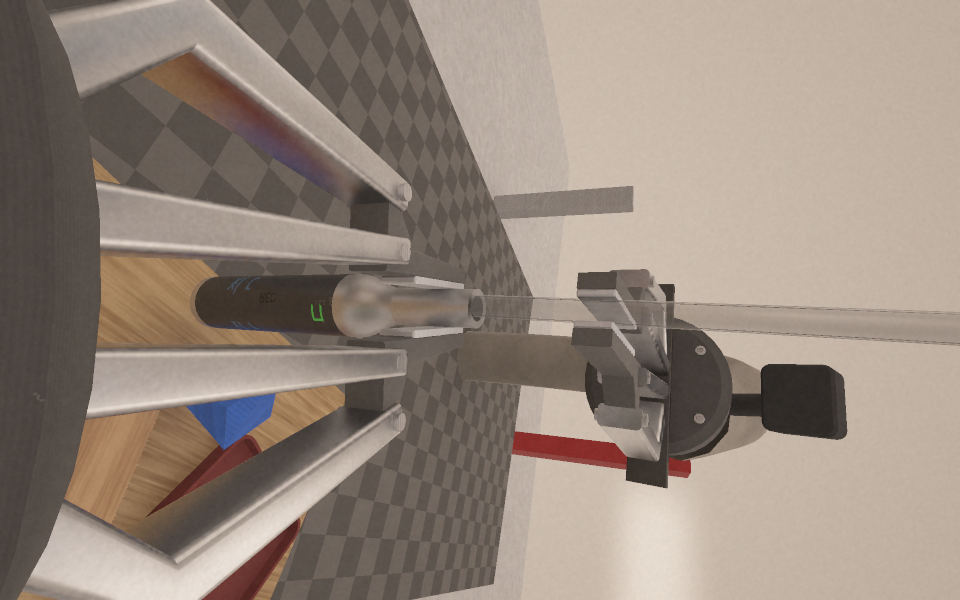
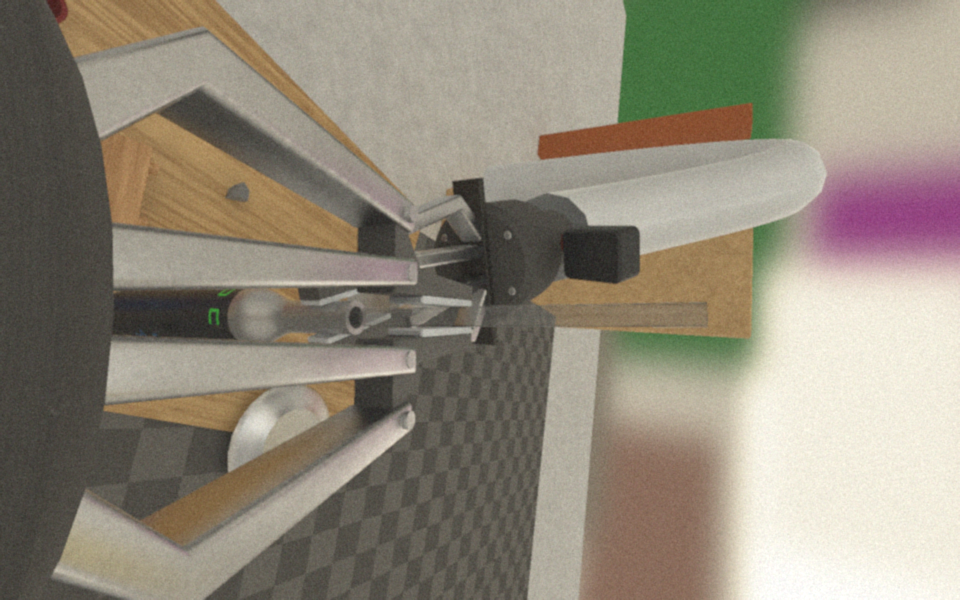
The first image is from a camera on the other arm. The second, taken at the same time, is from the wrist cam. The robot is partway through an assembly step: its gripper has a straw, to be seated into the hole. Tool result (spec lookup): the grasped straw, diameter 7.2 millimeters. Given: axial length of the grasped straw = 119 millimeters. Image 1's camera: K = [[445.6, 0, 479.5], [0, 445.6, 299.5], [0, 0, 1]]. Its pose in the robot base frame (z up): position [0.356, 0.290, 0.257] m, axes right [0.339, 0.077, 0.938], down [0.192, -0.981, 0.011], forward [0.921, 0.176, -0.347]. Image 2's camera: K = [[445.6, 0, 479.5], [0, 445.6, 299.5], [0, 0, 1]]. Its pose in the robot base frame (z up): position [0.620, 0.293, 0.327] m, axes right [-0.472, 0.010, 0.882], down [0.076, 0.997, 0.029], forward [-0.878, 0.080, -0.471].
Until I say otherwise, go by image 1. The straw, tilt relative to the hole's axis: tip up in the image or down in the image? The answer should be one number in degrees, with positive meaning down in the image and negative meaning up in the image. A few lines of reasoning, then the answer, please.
Tip at [476, 305]
50 mm back along its center line: [638, 313]
If it were straight, that would be at [637, 309]
The difference has a component of 4.2 px down in the image
At about 3.63 px/mm, that's 4.2 / 3.63 = 1.2 mm
Its back end leans asin(1.2 / 50) = 1° that way, so its tip points up in the image
Final answer: -1

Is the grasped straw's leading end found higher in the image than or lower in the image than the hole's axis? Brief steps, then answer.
Tip at [476, 305], hole at [477, 308]
Gap along the axis ≈ 1.3 mm
Pushed straight in, it lands at [472, 305]
Its miss has a component of 2.7 px up in the image
Scale that way ≈ 3.03 px/mm
Offset = 2.7 / 3.03 = 0.9 mm
Final answer: Higher

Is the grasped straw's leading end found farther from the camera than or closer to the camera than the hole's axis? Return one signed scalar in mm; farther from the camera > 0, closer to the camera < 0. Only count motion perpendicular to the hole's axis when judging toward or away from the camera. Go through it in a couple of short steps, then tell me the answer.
Image 1: tip at [476, 305], hole at [477, 308]
Image 2: tip at [364, 317], hole at [356, 317]
Let g be the gap along the axis, d the offset away from image 1's camera, and s the offset downward in image 1
s ≈ -0.9 mm
In image 1 it looks -0.4 mm out along the axis: 0.89 g + 0.46 d = -0.4
In image 2 it looks 3.2 mm out along the axis: 0.8 g - 0.58 d - 0.17 s = 3.2
Solving: g = 1.3 mm, d = -3.4 mm
Final answer: -3.4

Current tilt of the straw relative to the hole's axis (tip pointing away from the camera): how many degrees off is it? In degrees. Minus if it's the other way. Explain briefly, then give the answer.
If it were straight, the straw would be seen about 62° from end-on
It's seen about 64° from end-on
Its back end leans 64 - 62 = 2° farther from the camera, so its tip points closer to the camera
Final answer: -2
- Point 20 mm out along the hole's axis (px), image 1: [534, 309]
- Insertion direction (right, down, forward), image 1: [-0.89, -0.01, 0.45]
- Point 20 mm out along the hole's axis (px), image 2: [401, 318]
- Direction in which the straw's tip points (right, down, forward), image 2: [-0.92, 0.02, 0.39]
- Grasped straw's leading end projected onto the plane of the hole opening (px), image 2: [361, 317]

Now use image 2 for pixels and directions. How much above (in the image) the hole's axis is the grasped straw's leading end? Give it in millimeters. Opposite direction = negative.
0.1
